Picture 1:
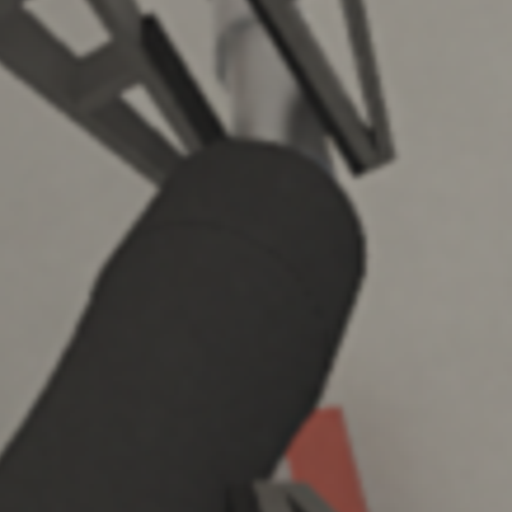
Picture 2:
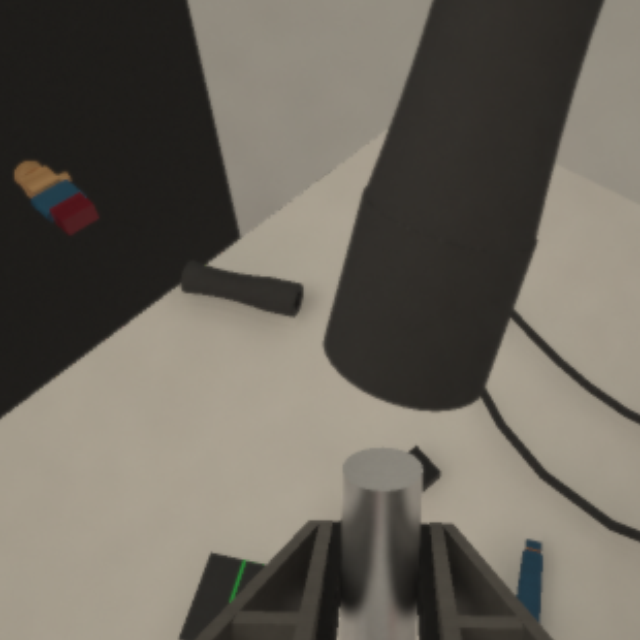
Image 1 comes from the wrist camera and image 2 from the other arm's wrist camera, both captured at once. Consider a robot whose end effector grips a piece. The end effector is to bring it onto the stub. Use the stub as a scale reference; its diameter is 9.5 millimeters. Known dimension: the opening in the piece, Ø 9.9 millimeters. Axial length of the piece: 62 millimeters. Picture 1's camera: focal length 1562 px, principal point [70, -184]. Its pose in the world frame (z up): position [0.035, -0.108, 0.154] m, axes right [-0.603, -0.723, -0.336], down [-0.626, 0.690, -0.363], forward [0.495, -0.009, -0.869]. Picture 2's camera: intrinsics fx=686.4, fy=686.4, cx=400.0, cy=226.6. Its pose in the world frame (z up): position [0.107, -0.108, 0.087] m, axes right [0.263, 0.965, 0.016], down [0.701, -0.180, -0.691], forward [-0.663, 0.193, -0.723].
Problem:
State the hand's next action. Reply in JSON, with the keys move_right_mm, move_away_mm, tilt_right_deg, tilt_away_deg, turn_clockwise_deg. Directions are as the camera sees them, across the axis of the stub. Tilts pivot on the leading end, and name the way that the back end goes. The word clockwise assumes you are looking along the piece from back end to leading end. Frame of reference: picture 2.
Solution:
{"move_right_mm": -2.1, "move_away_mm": 3.8, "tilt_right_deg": -14, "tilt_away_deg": 8, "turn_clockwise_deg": 0}
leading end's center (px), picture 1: [257, 241]
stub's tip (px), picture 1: [289, 195]
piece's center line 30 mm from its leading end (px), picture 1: [156, 430]
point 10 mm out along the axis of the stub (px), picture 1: [297, 241]
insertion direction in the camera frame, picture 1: [0.07, -0.16, 0.98]
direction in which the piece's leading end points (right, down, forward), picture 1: [0.33, -0.16, 0.93]
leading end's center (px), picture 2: [404, 361]
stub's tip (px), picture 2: [382, 468]
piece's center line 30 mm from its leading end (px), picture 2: [488, 93]
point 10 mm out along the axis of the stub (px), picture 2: [385, 389]
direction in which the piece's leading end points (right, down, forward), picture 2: [-0.26, 0.91, 0.32]
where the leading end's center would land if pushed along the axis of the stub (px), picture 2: [400, 486]
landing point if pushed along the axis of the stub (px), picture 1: [249, 171]
